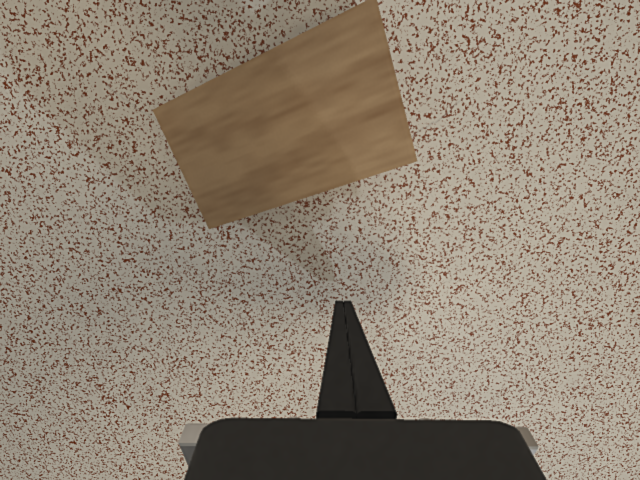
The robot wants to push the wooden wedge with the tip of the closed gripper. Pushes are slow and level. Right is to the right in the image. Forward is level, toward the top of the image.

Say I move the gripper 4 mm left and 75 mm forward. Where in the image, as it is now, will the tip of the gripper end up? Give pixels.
(337, 138)

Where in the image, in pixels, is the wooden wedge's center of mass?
(306, 124)

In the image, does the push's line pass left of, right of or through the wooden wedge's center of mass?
Right of it

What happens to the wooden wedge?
It slides, and turns counterclockwise by about 15° (seen from above).

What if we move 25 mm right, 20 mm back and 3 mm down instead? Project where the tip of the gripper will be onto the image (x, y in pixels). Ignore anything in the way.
(391, 338)
